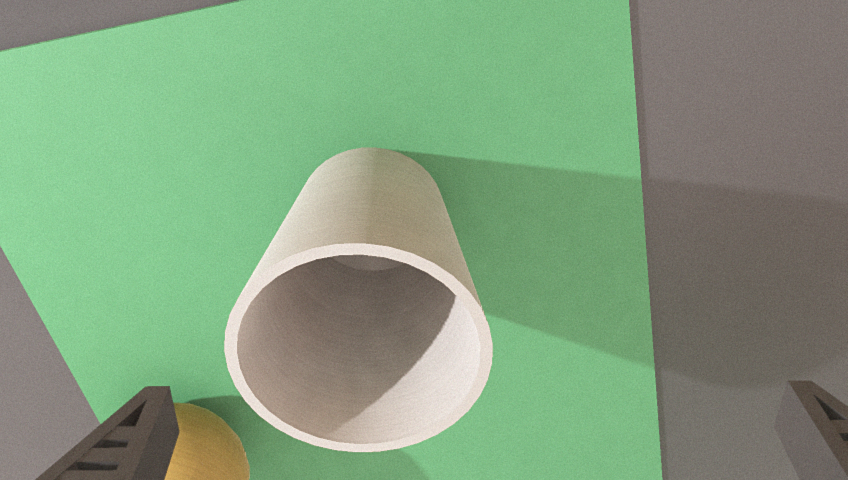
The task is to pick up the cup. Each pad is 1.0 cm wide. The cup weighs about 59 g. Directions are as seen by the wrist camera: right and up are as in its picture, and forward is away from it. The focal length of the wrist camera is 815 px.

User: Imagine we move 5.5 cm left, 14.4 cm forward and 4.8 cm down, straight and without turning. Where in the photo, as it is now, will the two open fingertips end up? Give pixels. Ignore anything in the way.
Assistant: [142, 462] and [437, 459]

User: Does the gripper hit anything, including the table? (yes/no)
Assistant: no
